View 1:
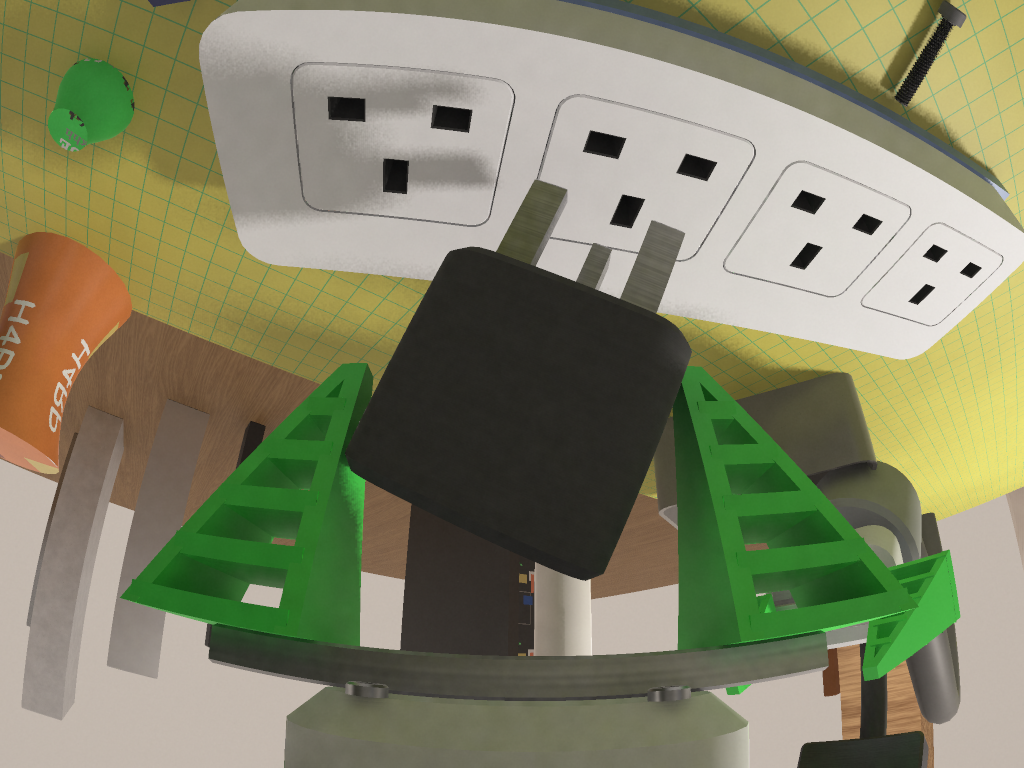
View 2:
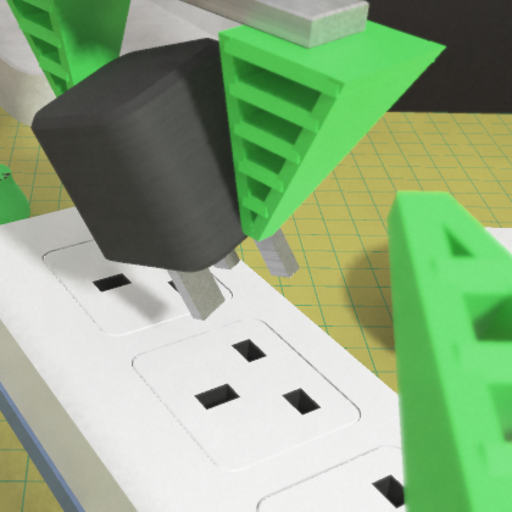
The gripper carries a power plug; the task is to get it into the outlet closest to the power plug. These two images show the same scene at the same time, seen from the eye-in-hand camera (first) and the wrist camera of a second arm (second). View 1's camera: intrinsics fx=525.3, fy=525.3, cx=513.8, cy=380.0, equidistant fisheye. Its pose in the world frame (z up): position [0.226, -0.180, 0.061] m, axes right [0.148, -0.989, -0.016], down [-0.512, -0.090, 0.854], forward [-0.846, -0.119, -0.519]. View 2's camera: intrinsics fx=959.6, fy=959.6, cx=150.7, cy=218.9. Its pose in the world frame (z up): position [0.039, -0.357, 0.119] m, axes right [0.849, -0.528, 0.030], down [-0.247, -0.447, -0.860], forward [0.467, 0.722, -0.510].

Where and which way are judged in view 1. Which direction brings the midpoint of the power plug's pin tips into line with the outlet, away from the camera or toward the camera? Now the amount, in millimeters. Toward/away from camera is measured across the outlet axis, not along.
Away, 7 mm
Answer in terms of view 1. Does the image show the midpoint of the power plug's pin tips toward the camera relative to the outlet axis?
Yes
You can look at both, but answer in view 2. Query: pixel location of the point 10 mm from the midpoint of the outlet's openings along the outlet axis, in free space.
[246, 354]
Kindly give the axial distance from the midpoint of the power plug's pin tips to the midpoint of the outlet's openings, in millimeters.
21 mm
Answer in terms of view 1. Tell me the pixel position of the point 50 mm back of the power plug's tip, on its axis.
[496, 476]
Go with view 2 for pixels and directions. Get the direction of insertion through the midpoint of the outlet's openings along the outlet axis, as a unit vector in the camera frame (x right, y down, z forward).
[-0.03, 0.86, 0.51]
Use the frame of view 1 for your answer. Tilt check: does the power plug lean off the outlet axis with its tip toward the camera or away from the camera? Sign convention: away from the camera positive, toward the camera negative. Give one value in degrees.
-10
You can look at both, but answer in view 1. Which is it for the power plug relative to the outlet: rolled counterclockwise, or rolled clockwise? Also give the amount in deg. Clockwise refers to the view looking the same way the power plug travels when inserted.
Counterclockwise, 11 degrees
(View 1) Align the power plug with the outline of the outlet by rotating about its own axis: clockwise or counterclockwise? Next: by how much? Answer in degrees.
Clockwise, 11 degrees
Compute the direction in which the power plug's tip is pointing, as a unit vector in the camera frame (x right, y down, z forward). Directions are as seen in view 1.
[0.41, -0.89, 0.21]
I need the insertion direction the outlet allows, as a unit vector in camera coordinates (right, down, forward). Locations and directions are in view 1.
[0.02, -0.85, 0.52]
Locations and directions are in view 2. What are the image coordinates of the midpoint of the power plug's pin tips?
[230, 292]
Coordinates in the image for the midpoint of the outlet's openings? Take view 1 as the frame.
[637, 188]
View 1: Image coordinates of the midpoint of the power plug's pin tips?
[604, 235]
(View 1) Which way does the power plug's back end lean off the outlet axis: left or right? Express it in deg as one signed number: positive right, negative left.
-28
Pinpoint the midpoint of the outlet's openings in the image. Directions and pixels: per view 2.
[242, 386]
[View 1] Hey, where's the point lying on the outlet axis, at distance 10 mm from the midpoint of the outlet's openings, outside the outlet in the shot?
[644, 216]
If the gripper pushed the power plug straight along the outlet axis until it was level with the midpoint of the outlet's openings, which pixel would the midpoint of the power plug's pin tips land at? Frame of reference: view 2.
[224, 359]
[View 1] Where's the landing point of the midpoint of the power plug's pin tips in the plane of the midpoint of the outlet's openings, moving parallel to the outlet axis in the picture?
[595, 172]
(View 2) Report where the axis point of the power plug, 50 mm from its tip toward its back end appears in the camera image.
[137, 114]
